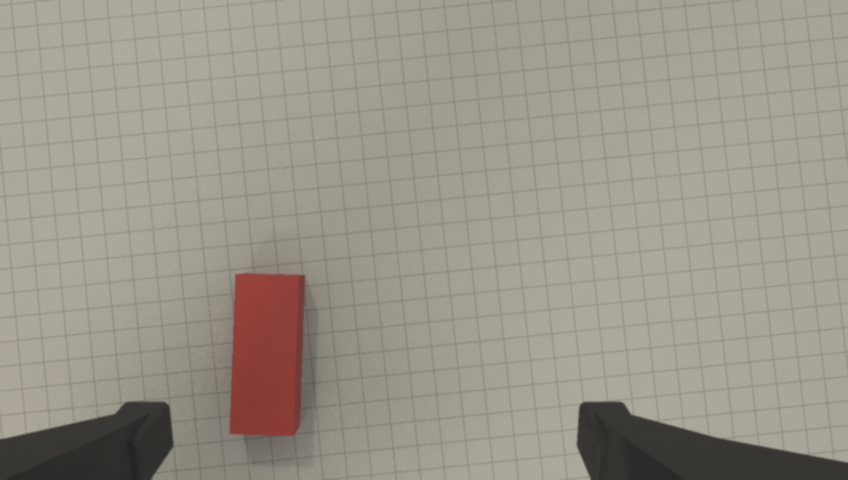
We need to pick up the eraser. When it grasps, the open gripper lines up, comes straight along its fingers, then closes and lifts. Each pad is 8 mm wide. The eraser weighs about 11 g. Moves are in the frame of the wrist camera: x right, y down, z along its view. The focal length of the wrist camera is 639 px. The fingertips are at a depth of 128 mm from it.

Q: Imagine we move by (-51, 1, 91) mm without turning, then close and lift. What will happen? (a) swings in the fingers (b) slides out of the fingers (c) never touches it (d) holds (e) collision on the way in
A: d

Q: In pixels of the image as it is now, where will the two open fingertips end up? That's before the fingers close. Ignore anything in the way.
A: (128, 352) and (365, 352)

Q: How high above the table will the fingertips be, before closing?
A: 7 mm

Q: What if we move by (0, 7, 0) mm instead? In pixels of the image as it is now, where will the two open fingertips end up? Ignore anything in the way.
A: (172, 461) and (577, 461)

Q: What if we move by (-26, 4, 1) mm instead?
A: (46, 445) and (446, 445)

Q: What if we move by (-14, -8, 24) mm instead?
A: (155, 363) and (495, 363)

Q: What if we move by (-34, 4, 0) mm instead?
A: (0, 446) and (405, 446)
